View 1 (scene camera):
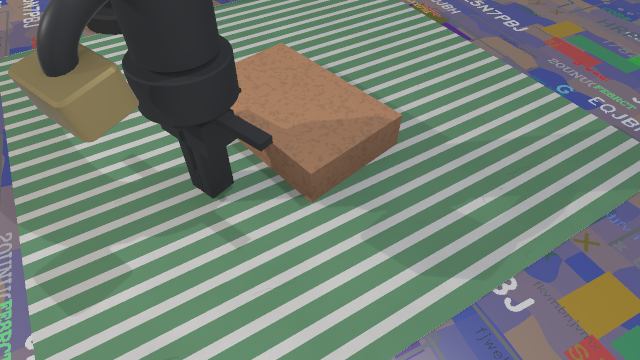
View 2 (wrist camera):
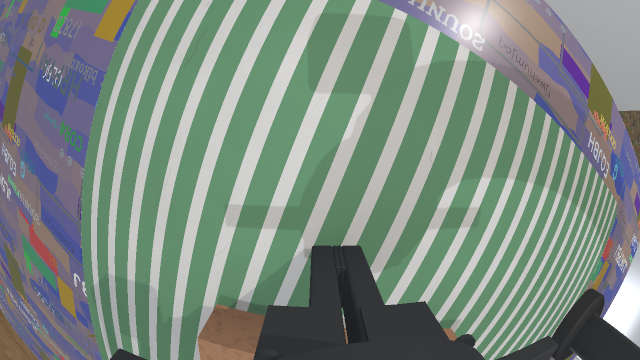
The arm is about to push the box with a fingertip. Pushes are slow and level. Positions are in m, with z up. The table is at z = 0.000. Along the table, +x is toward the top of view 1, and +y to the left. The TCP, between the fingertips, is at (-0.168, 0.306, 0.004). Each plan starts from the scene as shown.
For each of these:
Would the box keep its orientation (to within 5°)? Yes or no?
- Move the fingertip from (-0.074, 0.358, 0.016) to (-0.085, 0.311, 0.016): No
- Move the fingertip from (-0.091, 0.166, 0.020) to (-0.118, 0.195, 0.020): No
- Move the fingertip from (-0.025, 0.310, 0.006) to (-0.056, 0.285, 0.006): Yes
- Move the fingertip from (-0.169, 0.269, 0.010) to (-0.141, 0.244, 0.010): No
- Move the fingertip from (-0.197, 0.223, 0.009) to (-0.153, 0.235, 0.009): Yes
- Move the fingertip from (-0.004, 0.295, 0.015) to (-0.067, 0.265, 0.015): Yes
